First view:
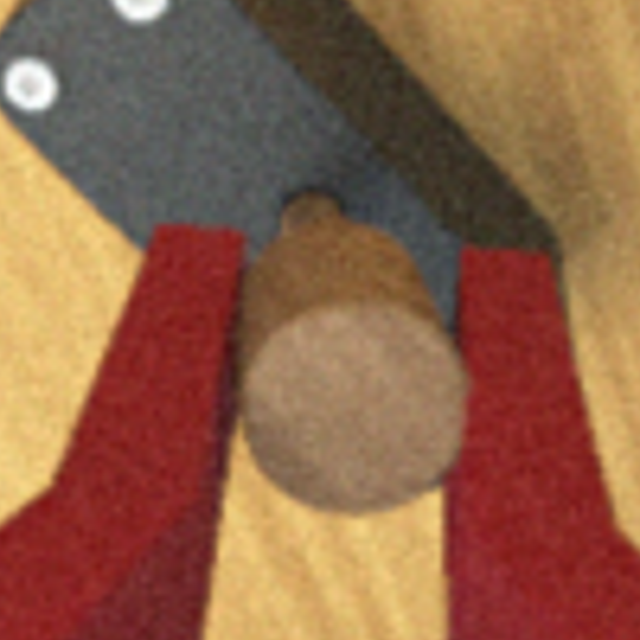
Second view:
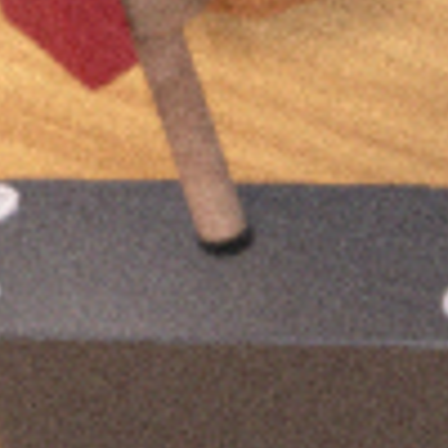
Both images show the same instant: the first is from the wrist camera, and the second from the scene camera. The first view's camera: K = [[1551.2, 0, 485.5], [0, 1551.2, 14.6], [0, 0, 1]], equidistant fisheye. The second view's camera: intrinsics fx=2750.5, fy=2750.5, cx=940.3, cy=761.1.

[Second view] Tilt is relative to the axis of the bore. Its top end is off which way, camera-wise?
Away from the camera.
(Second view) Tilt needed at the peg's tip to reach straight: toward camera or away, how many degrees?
Away, 18°
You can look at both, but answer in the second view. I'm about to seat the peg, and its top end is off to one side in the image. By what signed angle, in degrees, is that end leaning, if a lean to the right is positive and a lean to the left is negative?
-3°
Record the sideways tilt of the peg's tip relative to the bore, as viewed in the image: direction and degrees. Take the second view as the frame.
Right, 3°
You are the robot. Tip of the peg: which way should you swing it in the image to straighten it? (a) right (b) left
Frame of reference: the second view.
b
